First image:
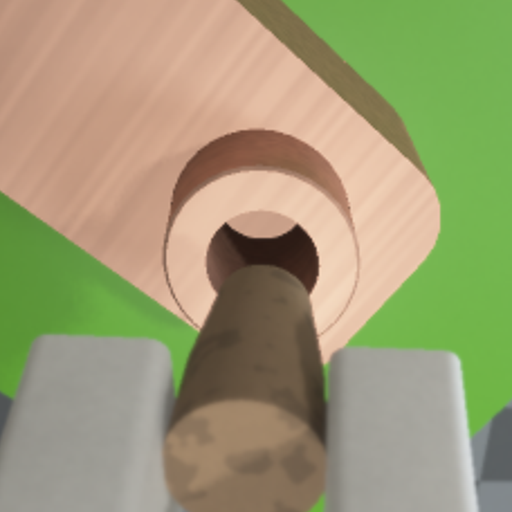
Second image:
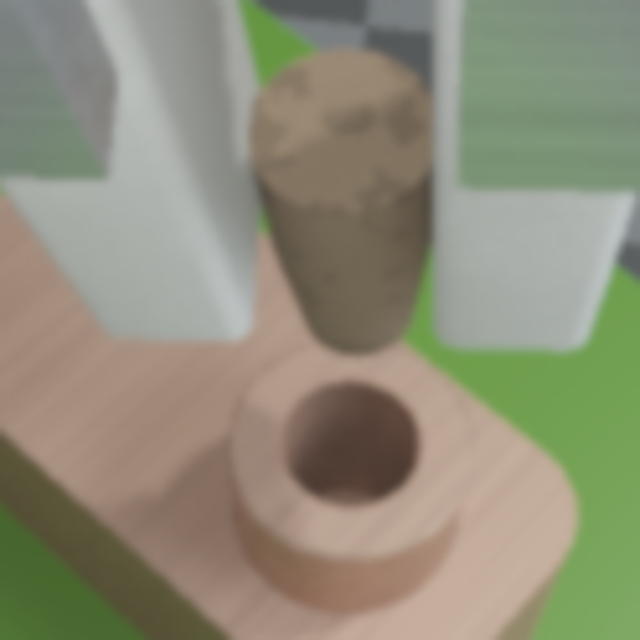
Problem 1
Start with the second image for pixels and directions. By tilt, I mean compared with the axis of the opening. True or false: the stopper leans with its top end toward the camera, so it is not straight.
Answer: True
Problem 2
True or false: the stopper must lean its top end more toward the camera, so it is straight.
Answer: False
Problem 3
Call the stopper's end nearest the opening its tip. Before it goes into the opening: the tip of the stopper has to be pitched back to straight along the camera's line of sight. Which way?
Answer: Toward the lens
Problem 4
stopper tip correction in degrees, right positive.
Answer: -4
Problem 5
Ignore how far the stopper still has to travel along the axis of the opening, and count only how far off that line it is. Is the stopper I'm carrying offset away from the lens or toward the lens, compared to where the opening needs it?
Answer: It's offset away from the lens.
